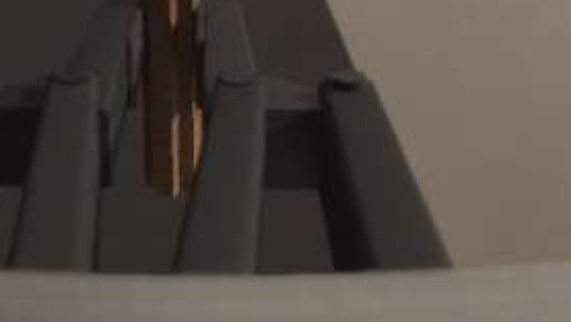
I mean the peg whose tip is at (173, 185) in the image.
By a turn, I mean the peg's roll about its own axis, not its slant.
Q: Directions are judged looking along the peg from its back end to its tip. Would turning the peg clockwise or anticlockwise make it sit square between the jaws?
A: Anticlockwise
